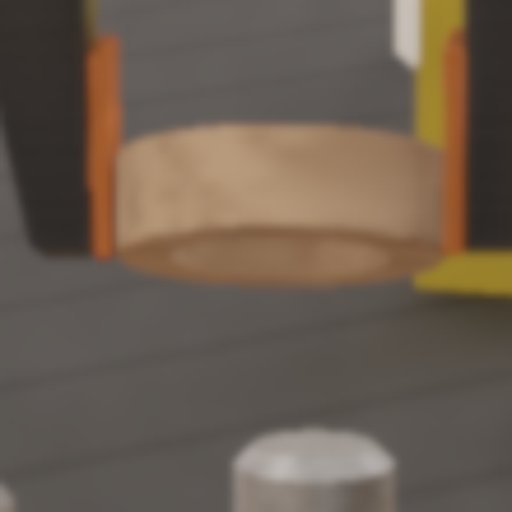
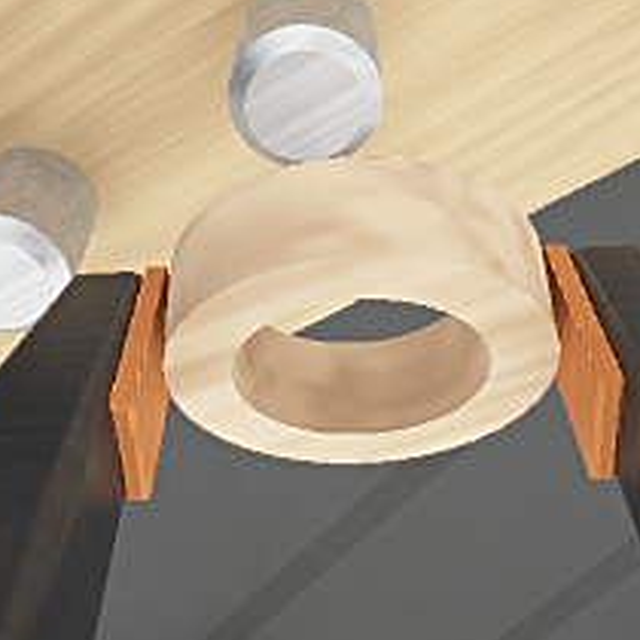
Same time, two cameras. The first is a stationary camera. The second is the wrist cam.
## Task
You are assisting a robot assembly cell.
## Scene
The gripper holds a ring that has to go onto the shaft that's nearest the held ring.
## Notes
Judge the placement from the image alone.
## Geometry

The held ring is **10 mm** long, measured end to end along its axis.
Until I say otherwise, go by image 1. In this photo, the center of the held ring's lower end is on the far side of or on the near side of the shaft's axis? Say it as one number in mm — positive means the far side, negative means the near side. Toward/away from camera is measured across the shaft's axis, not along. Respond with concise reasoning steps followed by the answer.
Image 1: leading end at (281, 257), shaft at (314, 444)
Image 2: leading end at (355, 278), shaft at (304, 107)
Let g be the gap along the axis, d the offset away from image 1's camera, and s the offset to the right in image 1
s ≈ -3.7 mm
In image 1 it looks 19.5 mm out along the axis: 0.98 g + 0.22 d = 19.5
In image 2 it looks 15.9 mm out along the axis: 0.41 g + 0.89 d + 0.2 s = 15.9
Solving: g = 17.5 mm, d = 10.6 mm
Answer: 10.6
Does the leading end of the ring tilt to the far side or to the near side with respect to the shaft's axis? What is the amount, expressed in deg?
near side, 21°
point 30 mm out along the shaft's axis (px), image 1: (317, 157)
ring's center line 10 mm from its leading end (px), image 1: (283, 163)
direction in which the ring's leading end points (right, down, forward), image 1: [-0.02, 1.00, 0.02]
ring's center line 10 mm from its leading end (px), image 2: (360, 368)
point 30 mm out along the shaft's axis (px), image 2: (294, 259)
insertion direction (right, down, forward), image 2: [0.03, -0.50, 0.87]
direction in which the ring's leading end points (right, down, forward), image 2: [-0.02, -0.77, 0.63]
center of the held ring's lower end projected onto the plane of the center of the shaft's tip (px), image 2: (352, 189)
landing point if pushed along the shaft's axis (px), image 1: (279, 422)
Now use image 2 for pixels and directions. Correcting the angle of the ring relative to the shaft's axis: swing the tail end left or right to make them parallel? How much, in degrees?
left, 3°
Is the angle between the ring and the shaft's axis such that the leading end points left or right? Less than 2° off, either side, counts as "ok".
left
